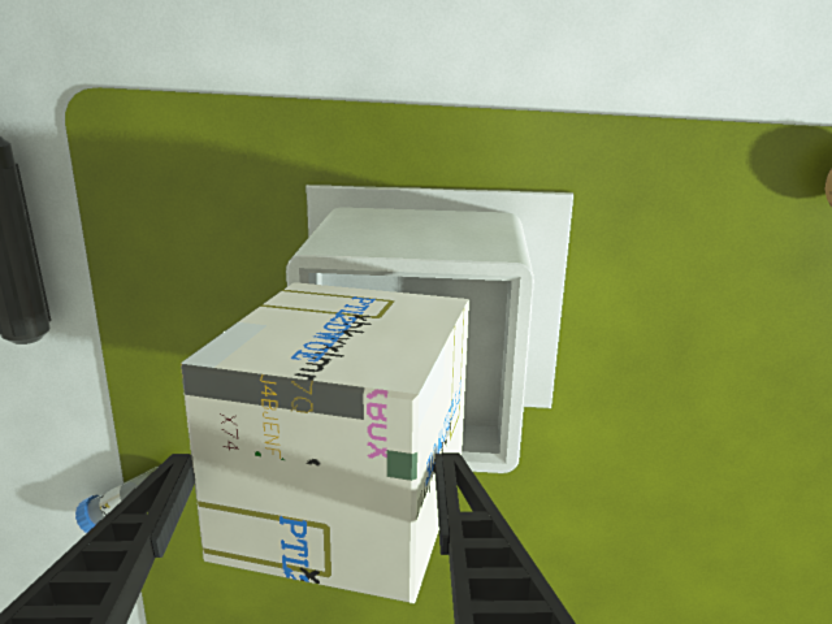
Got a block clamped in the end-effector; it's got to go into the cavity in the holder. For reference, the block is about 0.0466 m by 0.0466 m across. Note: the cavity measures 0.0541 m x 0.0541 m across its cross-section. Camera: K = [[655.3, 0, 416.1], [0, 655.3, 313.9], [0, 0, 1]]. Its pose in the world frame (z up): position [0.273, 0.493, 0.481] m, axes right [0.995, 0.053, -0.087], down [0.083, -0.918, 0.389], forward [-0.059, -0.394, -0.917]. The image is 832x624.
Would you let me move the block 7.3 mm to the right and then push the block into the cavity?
No. Tilt the block's back end 9 deg to the right, pivoting on its leading end. Then make that move, and guide it straight in.
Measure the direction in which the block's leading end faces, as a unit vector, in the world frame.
[0.15, -0.04, -0.99]
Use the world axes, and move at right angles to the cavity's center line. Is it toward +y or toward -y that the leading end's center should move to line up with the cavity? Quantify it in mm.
2.1 mm -y
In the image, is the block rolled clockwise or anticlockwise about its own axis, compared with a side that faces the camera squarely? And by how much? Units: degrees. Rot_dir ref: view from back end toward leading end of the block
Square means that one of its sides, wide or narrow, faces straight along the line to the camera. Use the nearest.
31 deg anticlockwise
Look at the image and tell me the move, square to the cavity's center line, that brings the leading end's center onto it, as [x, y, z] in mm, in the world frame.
[7.0, -2.1, 0.0]
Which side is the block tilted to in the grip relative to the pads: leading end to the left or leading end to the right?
right
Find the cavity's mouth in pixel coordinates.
[407, 370]
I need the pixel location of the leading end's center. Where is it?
[379, 371]
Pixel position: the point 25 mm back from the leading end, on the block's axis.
[349, 415]
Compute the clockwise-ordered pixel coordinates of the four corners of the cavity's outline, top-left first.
[306, 275], [512, 283], [499, 457], [316, 446]
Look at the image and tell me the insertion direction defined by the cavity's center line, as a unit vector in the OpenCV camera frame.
[0.09, -0.39, 0.92]
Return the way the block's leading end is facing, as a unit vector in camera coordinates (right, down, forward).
[0.24, -0.34, 0.91]
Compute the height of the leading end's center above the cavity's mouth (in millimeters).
5.8
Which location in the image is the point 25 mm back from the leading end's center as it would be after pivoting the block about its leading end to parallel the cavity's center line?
[365, 421]
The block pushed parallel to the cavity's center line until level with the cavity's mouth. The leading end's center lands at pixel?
[382, 361]
